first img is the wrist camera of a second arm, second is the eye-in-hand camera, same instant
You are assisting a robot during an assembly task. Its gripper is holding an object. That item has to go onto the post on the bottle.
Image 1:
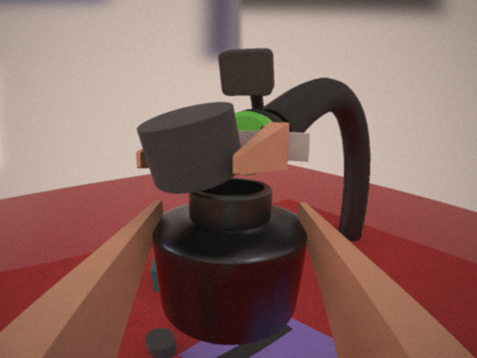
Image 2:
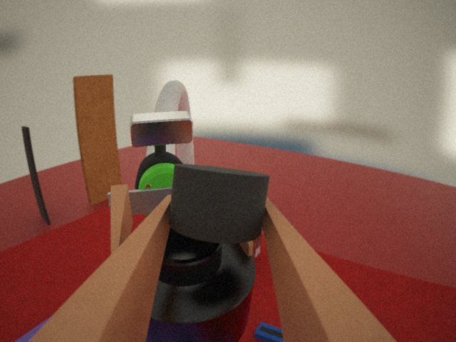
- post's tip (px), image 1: [230, 186]
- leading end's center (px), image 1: [198, 169]
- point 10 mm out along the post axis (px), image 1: [230, 165]
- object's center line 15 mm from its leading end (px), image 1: [191, 141]
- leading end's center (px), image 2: [215, 226]
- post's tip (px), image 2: [182, 238]
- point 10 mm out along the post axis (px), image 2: [181, 221]
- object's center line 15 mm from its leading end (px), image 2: [218, 197]
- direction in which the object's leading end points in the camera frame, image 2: [-0.12, 0.99, 0.08]
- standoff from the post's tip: 7.2 mm
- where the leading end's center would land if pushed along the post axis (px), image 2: [214, 238]
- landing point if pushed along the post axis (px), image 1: [198, 183]

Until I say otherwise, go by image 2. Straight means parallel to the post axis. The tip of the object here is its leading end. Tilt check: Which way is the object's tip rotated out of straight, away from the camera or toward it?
The tip is rotated 17° toward the camera.

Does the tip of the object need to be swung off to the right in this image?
Yes.

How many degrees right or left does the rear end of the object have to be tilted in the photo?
8° left.
